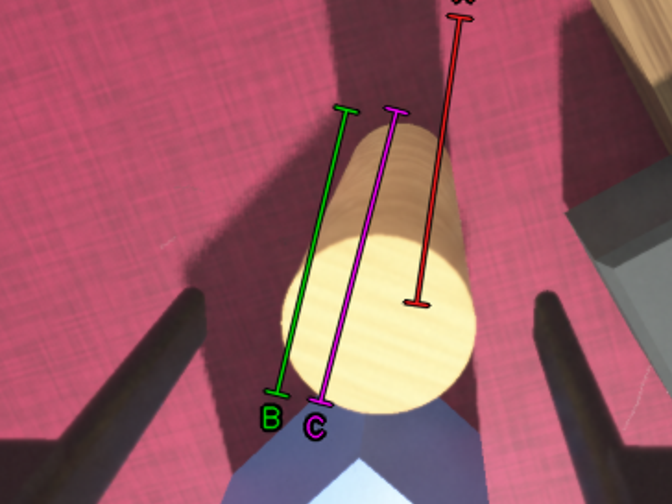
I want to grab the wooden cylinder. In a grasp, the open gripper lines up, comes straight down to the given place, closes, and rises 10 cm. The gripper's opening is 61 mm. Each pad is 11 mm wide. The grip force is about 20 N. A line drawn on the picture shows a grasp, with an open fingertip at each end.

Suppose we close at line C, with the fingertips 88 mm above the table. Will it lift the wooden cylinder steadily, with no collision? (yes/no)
yes
